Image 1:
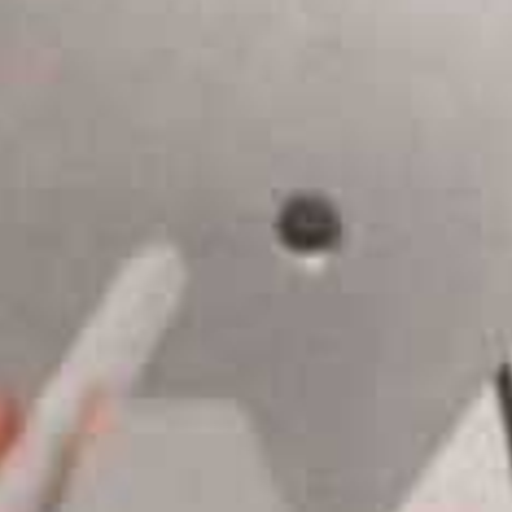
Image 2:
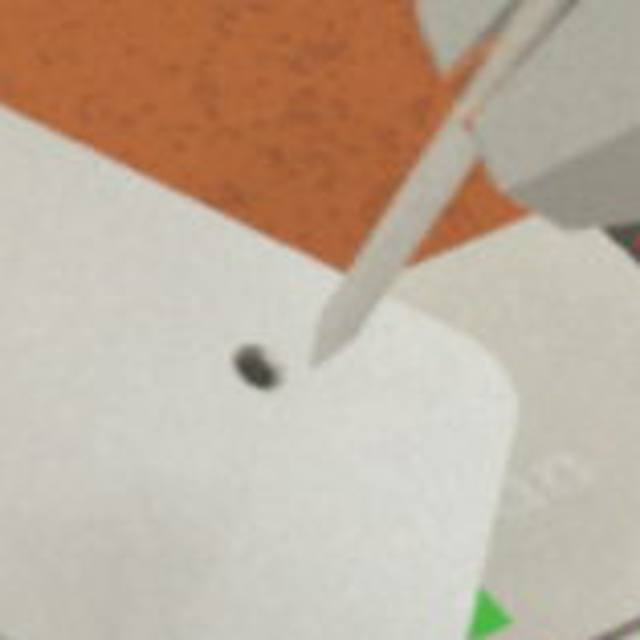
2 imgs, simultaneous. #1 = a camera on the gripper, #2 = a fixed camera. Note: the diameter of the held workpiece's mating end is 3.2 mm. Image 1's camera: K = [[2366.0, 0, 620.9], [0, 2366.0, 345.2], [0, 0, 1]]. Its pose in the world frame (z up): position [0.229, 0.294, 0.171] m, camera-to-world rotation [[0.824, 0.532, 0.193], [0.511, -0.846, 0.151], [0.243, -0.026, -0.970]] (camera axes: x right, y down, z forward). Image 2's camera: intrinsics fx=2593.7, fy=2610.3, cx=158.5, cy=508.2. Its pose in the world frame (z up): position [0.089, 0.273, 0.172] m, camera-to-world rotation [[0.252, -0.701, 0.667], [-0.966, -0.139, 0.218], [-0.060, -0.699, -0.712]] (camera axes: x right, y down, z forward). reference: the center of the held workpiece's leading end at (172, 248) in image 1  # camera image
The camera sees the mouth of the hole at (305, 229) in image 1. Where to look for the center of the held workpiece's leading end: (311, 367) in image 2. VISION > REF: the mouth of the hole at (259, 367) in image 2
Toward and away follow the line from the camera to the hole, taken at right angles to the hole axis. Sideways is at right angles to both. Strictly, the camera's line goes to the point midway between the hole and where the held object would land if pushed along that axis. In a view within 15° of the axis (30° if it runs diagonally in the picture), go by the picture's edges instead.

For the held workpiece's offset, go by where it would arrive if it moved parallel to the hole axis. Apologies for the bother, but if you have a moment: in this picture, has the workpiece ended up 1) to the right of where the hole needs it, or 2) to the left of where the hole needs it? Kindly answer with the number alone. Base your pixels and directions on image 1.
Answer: 2
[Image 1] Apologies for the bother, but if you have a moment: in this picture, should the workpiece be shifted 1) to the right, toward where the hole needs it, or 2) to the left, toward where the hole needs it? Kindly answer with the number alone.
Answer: 1
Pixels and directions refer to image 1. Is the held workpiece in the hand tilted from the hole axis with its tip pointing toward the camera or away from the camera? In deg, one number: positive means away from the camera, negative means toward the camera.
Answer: 0.0
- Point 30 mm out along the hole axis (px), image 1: (224, 418)
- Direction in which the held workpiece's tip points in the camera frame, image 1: [0.00, -0.34, 0.94]
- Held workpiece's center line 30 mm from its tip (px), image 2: (491, 93)
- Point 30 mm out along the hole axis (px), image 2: (423, 107)
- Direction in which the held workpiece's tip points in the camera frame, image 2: [-0.36, 0.57, 0.74]
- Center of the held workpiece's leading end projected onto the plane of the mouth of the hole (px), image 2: (269, 431)
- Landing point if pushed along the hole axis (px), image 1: (197, 206)
